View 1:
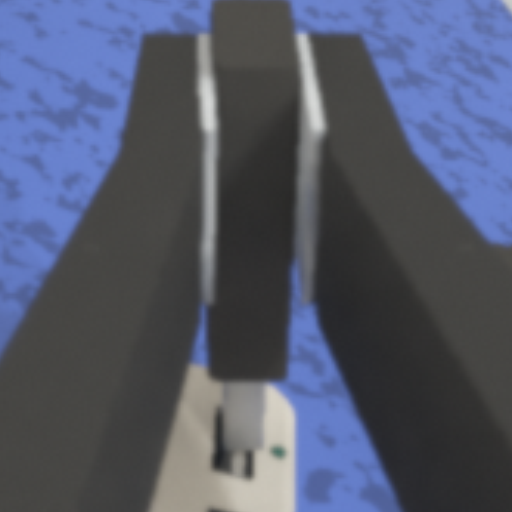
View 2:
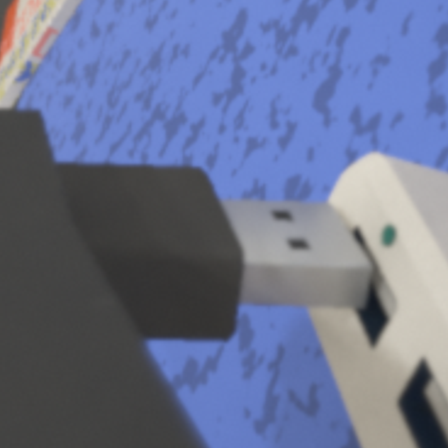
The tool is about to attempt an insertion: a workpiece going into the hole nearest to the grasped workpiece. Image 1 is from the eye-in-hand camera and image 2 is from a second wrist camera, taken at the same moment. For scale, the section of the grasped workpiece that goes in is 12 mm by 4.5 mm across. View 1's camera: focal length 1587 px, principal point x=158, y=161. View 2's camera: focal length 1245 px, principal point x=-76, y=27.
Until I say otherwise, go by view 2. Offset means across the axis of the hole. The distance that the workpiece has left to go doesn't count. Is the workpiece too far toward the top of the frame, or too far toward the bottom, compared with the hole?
Too far toward the top

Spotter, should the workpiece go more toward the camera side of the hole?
Yes

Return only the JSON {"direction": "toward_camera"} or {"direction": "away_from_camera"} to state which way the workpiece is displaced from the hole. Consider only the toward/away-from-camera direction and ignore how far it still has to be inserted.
{"direction": "away_from_camera"}

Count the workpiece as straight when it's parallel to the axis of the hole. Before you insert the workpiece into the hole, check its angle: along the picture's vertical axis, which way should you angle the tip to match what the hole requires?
Down

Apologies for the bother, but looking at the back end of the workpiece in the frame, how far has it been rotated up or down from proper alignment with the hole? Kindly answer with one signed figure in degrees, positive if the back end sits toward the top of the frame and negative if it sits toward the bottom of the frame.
-13.6°

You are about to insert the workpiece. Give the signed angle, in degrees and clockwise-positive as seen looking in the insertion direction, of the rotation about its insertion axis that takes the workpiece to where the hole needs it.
+4.9°

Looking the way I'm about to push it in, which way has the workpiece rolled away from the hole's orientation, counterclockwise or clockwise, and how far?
Counterclockwise, 4.9°.

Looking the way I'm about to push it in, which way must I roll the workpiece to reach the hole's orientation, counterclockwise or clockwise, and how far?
Clockwise, 4.9°.

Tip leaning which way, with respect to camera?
Toward the camera.

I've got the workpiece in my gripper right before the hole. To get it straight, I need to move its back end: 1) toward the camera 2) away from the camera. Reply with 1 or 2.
1
